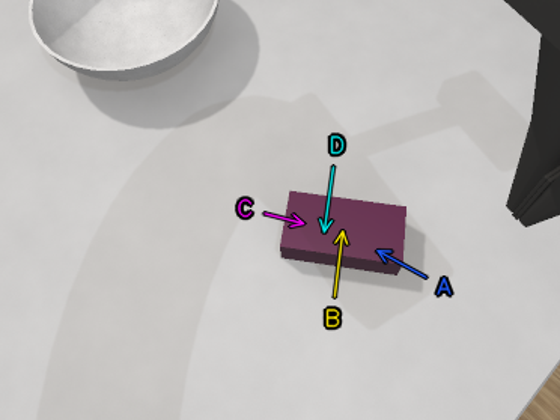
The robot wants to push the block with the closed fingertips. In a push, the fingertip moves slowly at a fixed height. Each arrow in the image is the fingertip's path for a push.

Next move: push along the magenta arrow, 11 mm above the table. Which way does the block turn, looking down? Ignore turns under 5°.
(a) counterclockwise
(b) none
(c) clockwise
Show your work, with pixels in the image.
The push goes from [264, 213] to [303, 223].
In the image, it goes mostly right.
The center of mass is at [342, 232].
The push's line passes through the center of mass.
Pushing right, through the center of mass, slides it with almost no turn.
Answer: b
